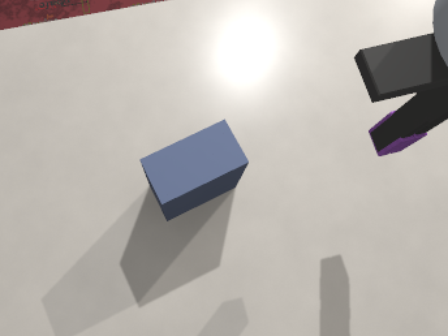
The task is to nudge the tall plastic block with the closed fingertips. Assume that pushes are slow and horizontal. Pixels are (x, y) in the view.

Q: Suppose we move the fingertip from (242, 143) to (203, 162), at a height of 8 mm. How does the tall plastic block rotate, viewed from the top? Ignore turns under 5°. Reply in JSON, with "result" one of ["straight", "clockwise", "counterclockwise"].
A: {"result": "counterclockwise"}
